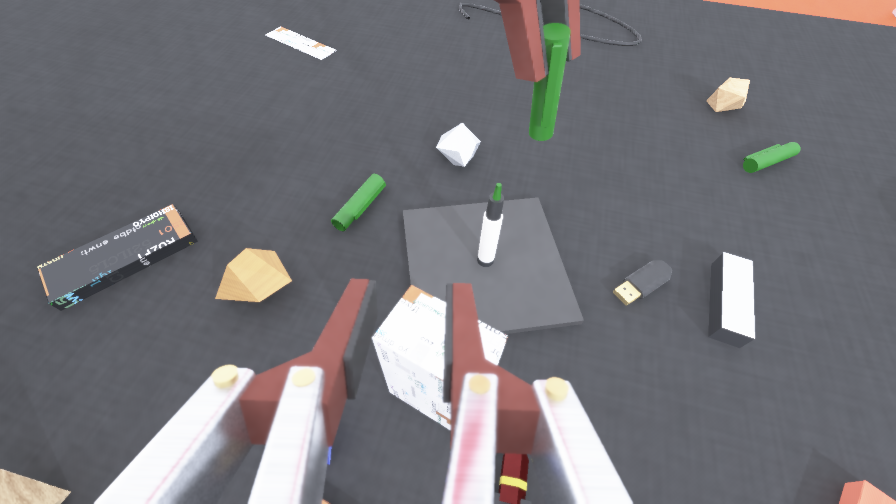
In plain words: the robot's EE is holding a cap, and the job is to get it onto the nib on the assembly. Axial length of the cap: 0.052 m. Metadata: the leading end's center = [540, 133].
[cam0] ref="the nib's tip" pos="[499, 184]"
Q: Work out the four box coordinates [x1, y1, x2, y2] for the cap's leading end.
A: [528, 124, 553, 141]
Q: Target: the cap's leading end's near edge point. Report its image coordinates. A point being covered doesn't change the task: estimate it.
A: [539, 141]
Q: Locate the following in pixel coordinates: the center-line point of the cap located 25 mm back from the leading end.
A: [546, 90]
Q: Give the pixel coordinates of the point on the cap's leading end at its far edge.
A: [542, 124]
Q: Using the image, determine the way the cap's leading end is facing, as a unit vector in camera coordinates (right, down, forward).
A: [0.09, 0.53, 0.84]
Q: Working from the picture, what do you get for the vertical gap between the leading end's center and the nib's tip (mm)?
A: 23.5
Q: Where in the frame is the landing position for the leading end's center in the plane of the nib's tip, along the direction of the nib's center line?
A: [531, 167]
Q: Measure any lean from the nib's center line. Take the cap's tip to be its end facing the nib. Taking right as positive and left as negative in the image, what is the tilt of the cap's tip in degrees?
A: 5.4°
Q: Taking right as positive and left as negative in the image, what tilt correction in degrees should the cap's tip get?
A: -5.4°
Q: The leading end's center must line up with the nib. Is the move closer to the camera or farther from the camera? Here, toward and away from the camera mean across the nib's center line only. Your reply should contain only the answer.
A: Closer
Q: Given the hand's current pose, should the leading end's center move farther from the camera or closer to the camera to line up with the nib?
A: Closer
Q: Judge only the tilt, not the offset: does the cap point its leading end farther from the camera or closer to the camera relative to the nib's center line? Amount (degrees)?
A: 4.2° farther
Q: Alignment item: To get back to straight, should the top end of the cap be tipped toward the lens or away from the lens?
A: The top end should be tipped 4.2° away from the lens.
